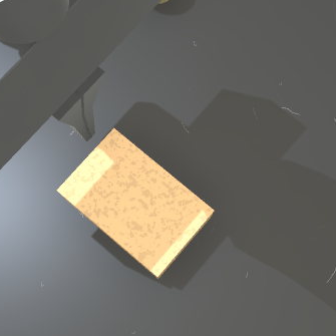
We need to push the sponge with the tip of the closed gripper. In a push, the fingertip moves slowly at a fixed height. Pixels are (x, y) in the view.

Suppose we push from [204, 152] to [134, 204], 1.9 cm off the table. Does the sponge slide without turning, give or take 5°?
Yes
